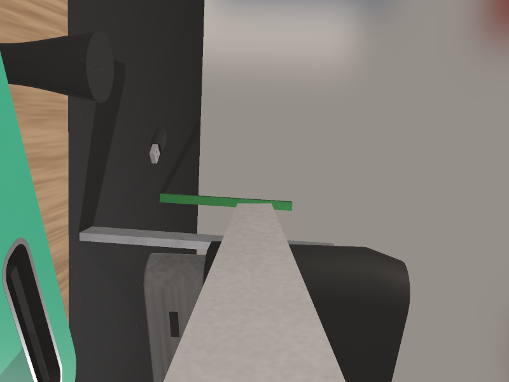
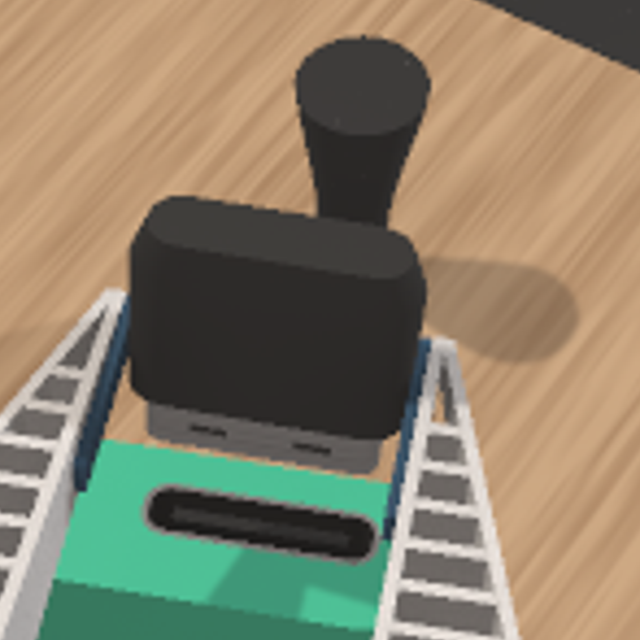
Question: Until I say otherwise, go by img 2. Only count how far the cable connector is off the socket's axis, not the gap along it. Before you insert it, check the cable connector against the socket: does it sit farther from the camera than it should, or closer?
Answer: Closer
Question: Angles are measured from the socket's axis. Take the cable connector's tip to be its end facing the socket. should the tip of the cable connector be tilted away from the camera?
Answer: no
